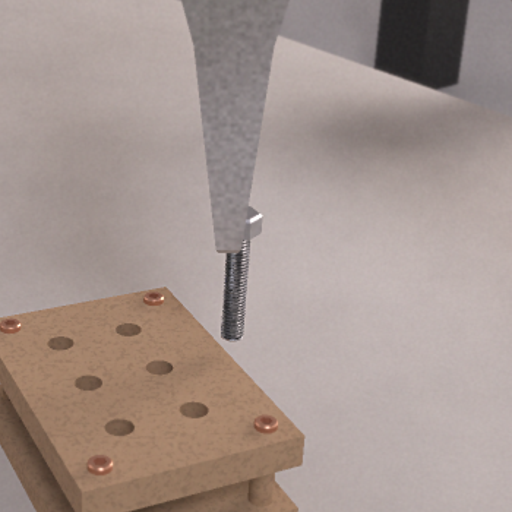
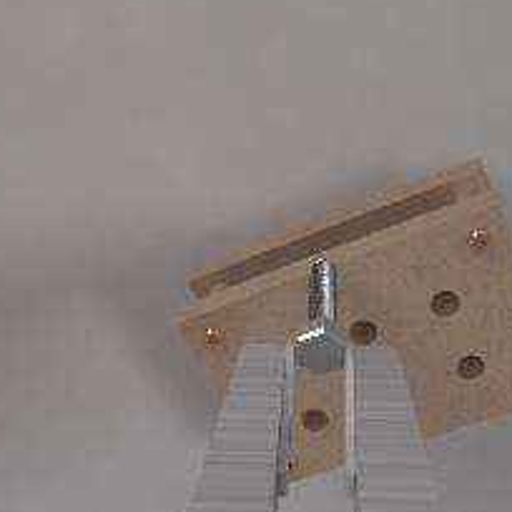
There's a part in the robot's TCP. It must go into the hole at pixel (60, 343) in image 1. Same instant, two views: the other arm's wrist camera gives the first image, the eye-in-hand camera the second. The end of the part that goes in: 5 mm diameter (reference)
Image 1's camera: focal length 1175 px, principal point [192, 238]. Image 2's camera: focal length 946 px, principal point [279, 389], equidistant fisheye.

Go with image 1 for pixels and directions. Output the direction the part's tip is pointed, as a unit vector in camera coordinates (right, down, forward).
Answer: [-0.05, 0.91, 0.41]
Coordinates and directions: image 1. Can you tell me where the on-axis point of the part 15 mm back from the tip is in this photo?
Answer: [236, 273]
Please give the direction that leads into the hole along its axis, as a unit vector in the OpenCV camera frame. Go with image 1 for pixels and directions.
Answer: [-0.03, 0.90, 0.43]
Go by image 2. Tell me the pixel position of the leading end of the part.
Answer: [324, 270]
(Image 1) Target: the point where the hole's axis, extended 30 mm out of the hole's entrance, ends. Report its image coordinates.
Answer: [58, 215]
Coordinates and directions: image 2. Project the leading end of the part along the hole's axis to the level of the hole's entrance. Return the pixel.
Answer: [324, 261]
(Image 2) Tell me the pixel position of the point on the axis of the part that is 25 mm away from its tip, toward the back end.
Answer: [320, 341]
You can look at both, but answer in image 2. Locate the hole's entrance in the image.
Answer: [314, 420]
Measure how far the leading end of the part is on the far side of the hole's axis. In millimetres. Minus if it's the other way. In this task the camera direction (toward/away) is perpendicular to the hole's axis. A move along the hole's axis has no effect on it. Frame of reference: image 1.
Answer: -1.7
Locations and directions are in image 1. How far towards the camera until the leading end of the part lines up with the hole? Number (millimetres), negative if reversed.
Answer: -1.7
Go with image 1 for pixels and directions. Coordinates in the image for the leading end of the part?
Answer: [231, 336]
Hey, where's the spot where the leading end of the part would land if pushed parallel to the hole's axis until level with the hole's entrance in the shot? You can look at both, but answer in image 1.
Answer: [231, 350]
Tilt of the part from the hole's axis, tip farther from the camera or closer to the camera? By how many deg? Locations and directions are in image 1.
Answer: closer, 1°
